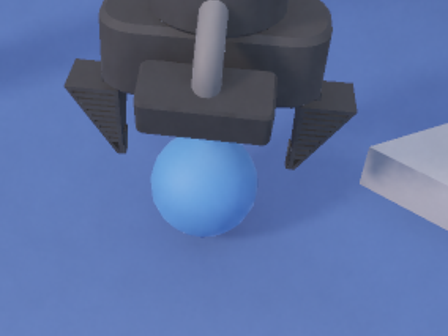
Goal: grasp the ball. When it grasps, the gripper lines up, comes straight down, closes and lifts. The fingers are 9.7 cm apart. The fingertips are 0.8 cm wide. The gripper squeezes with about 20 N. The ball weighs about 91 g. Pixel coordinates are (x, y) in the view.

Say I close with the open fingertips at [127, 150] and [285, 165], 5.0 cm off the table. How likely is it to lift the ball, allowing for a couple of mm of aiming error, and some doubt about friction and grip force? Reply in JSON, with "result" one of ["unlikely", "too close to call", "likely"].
{"result": "too close to call"}
